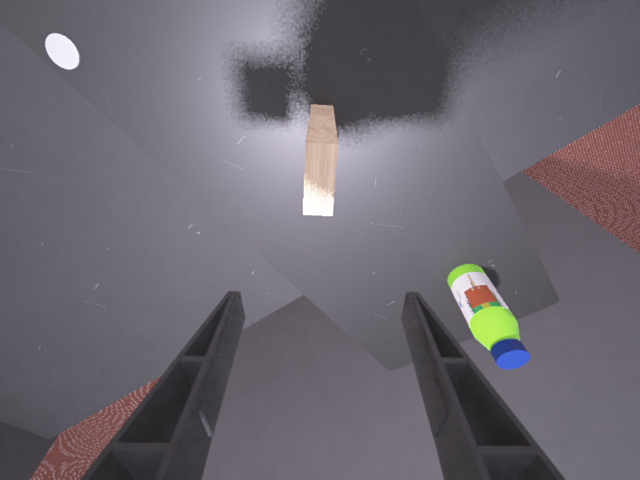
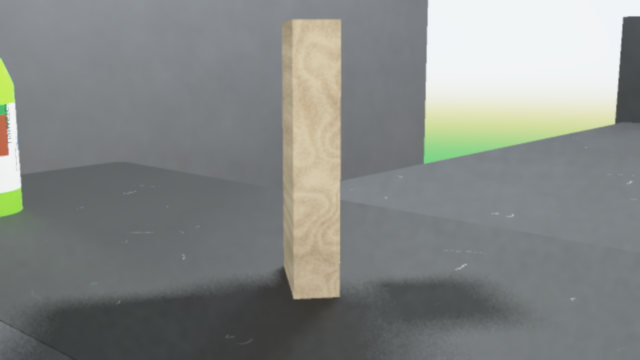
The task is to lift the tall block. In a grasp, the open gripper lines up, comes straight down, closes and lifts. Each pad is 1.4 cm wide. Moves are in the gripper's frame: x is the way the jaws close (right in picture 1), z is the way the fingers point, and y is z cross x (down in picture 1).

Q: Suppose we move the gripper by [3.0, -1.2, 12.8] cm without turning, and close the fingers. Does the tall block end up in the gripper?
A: No

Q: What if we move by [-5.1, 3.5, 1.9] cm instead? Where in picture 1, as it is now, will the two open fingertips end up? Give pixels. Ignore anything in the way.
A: [159, 326] and [281, 326]

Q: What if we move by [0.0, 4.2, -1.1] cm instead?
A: [251, 391] and [394, 392]

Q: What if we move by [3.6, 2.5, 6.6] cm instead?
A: [332, 254] and [433, 254]

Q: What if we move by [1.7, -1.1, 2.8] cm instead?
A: [292, 239] and [432, 240]

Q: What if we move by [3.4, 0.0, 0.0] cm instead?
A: [332, 304] and [493, 305]

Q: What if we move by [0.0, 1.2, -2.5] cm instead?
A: [232, 385] and [413, 386]
